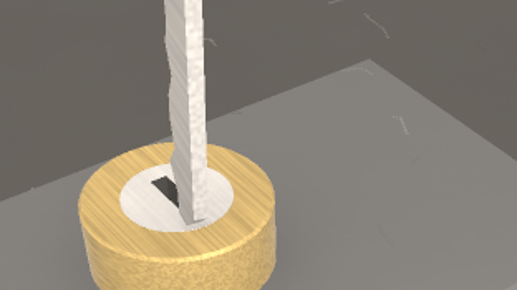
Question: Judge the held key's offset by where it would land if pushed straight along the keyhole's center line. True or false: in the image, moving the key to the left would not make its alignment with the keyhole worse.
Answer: True
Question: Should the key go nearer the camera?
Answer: No
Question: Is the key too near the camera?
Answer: Yes
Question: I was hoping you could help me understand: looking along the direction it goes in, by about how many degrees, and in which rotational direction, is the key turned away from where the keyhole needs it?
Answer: 13° clockwise
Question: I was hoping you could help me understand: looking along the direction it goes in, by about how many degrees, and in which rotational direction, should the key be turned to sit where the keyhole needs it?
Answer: 13° counterclockwise
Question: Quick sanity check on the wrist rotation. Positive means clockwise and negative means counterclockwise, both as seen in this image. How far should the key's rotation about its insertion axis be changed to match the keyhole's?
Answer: -13°
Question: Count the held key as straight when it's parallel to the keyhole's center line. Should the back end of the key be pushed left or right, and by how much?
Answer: Left, 3°
